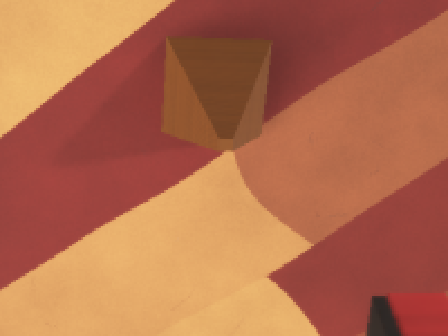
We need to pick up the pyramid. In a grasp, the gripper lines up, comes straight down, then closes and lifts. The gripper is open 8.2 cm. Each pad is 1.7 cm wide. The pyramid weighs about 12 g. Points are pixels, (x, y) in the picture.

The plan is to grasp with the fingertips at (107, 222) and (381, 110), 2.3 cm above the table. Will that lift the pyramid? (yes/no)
no
